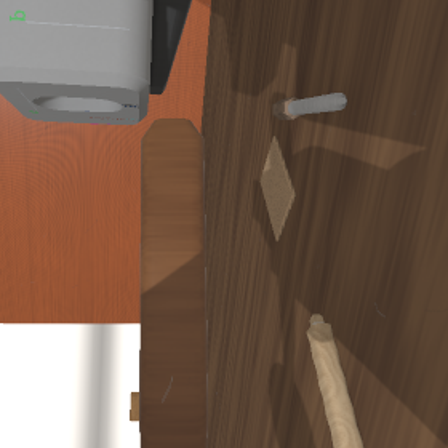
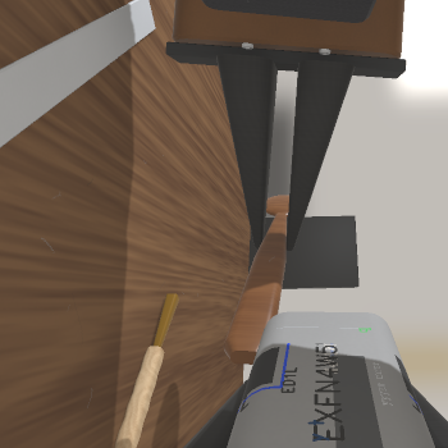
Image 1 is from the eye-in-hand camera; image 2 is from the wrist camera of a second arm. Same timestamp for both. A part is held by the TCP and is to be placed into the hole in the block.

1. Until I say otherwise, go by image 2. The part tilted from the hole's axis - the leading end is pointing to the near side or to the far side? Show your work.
Leading end at (245, 357)
50 mm back along its center line: (267, 270)
If it were straight, that would be at (270, 287)
The difference has a component of 16.4 px to the near side
At about 2.58 px/mm, that's 16.4 / 2.58 = 6.4 mm
Its tail end leans asin(6.4 / 50) = 7° that way, so its leading end points to the far side
=> far side

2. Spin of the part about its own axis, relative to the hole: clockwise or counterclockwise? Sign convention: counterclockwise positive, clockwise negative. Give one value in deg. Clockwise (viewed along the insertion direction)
4

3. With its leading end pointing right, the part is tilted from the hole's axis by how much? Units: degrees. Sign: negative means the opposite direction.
3

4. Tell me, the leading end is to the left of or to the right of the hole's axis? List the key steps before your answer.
Leading end at (245, 357), hole at (323, 377)
Gap along the axis ≈ 3.3 mm
Pushed straight in, it lands at (243, 364)
Its miss has a component of 81.4 px left
Scale that way ≈ 3.99 px/mm
Offset = 81.4 / 3.99 = 20.4 mm
=> left
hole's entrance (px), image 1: (78, 104)
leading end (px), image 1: (172, 121)
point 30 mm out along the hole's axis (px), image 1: (72, 244)
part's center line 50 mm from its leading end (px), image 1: (173, 368)
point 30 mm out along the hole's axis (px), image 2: (322, 322)
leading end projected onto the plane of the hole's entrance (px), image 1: (173, 106)
